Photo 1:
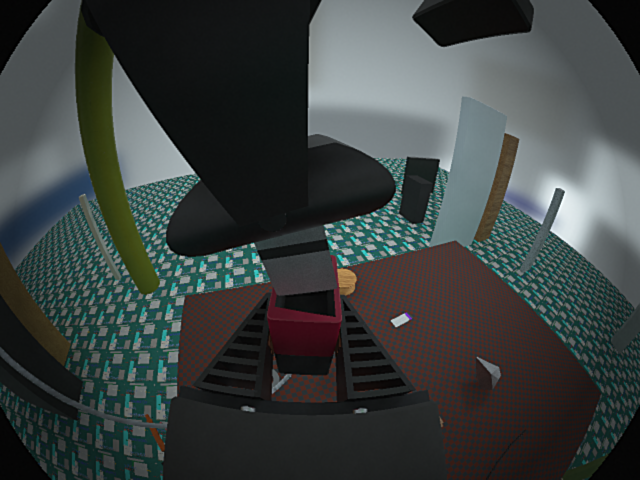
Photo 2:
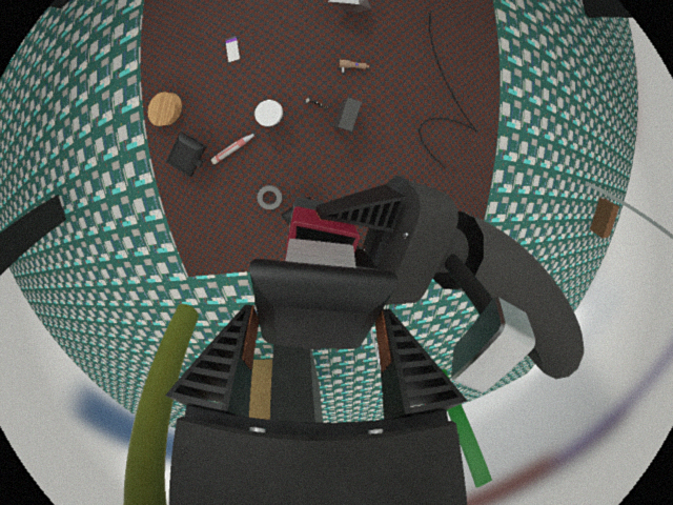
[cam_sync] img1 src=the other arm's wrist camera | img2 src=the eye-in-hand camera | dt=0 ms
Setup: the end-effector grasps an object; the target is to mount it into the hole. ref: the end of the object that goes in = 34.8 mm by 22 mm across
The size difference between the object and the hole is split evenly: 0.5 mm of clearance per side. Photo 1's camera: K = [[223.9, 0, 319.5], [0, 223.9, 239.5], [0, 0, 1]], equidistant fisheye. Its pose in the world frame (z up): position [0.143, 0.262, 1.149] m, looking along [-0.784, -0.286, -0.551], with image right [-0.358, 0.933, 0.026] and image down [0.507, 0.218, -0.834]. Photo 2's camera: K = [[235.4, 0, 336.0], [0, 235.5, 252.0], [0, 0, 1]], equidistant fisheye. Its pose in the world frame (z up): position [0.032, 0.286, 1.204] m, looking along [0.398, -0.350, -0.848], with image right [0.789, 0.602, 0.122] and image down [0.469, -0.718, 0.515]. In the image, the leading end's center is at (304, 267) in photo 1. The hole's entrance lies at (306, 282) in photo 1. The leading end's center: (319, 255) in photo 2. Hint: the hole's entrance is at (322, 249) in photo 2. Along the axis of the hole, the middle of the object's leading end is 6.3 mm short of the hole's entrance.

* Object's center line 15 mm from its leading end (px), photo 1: (294, 237)
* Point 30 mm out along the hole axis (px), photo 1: (308, 219)
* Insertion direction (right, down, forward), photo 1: [-0.06, 0.83, 0.55]
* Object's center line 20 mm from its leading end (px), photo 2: (318, 282)
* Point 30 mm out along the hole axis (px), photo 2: (327, 278)
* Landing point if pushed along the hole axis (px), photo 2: (318, 250)
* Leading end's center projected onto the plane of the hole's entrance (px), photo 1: (303, 278)
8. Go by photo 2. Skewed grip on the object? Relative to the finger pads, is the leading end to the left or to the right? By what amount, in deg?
0°
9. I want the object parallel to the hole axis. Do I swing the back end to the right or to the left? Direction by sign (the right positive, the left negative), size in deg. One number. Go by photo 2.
+7
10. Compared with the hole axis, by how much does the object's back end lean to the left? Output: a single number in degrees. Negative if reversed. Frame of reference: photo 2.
+7
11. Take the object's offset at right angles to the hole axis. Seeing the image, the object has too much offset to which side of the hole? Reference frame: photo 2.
The left
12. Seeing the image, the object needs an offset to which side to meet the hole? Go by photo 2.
The right
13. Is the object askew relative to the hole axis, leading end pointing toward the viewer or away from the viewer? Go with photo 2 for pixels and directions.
Toward
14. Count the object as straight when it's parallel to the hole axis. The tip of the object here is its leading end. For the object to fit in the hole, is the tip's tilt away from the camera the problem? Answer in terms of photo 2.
No
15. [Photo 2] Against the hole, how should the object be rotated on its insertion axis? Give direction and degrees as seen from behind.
Clockwise 7°
